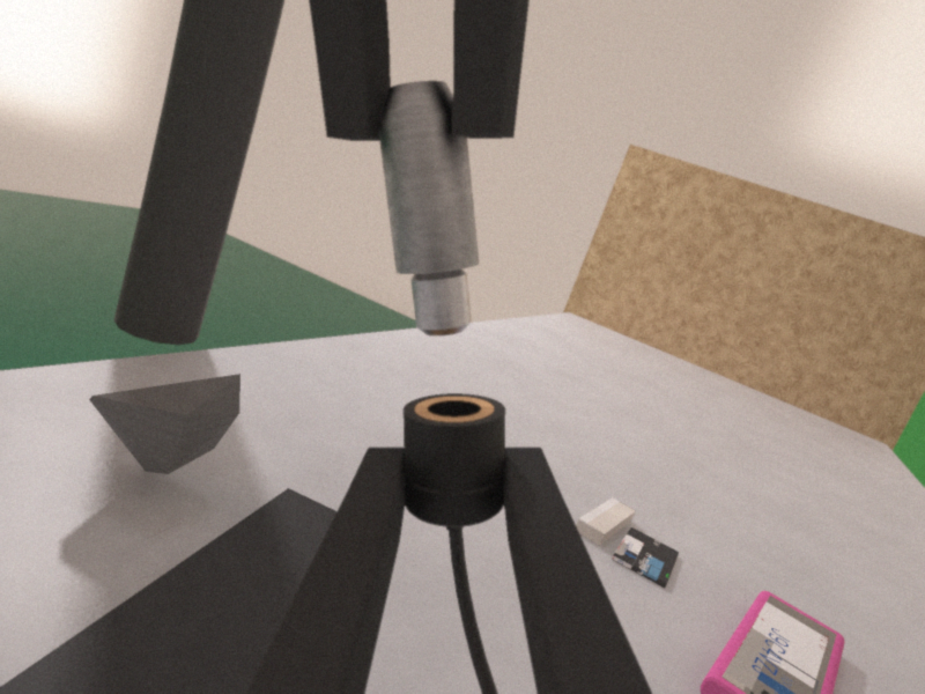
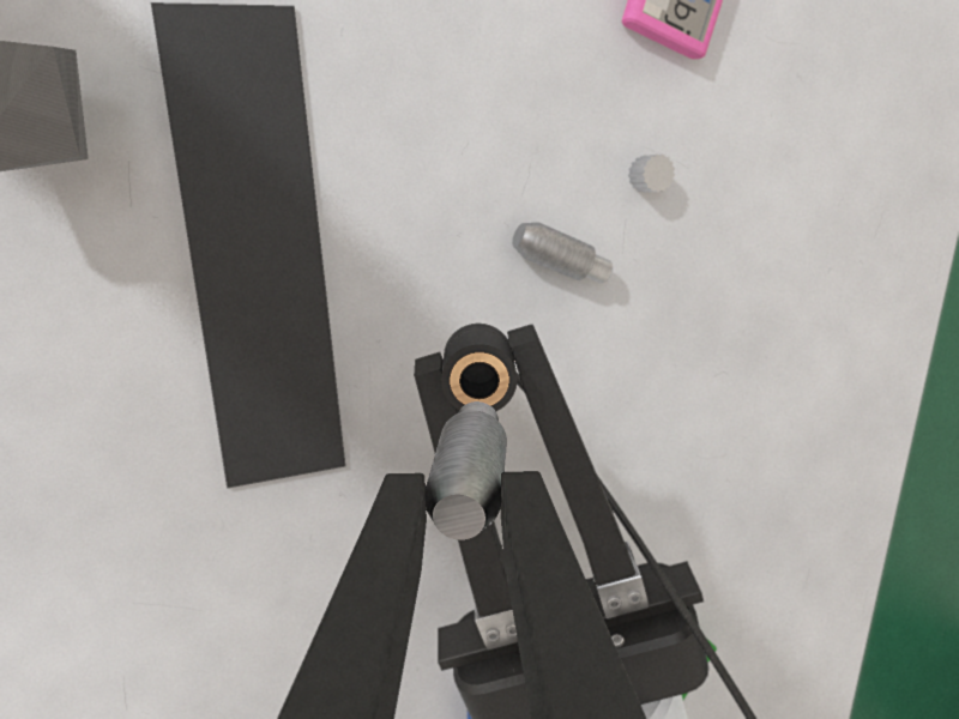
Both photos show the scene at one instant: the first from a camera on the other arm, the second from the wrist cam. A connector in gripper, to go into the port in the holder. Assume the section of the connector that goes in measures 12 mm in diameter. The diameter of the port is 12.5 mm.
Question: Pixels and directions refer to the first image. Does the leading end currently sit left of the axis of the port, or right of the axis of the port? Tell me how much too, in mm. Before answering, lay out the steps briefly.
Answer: Leading end at (444, 331), port at (454, 408)
Gap along the axis ≈ 18.8 mm
Pushed straight in, it lands at (445, 414)
Its miss has a component of 9.1 px left
Scale that way ≈ 4.41 px/mm
Offset = 9.1 / 4.41 = 2.1 mm
=> Left, 2.1 mm
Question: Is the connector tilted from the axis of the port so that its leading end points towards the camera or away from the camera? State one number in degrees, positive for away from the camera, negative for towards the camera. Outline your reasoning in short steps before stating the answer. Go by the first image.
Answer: If it were straight, the connector would be seen about 78° from end-on
It's seen about 78° from end-on
Its rear end leans 78 - 78 = 0°
=> 0
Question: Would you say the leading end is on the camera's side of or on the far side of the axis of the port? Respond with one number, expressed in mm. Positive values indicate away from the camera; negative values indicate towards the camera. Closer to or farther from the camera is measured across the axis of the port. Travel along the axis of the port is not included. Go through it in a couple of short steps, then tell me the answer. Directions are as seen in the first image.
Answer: The first image: leading end at (444, 331), port at (454, 408)
The second image: leading end at (478, 418), port at (479, 380)
Let g be the gap along the axis, d the offset away from the first image's camera, and s the offset to the right in the first image
s ≈ -2.1 mm
In the first image it looks 16.6 mm out along the axis: 0.95 g + 0.32 d = 16.6
In the second image it looks 10.7 mm out along the axis: 0.36 g - 0.9 d - 0.25 s = 10.7
Solving: g = 18.8 mm, d = -3.8 mm
=> -3.8
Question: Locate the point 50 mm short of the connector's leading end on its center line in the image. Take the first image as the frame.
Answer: (418, 89)
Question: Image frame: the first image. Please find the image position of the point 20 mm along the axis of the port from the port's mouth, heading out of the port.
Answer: (454, 322)
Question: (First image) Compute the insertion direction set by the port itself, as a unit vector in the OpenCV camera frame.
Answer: [0.00, 0.97, 0.23]
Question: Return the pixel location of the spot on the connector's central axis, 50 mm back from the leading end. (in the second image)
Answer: (459, 515)
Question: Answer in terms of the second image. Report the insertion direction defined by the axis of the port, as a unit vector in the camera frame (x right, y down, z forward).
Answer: [-0.02, -0.33, 0.94]
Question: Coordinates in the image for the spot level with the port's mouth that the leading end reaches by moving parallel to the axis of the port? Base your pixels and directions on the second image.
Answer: (477, 393)
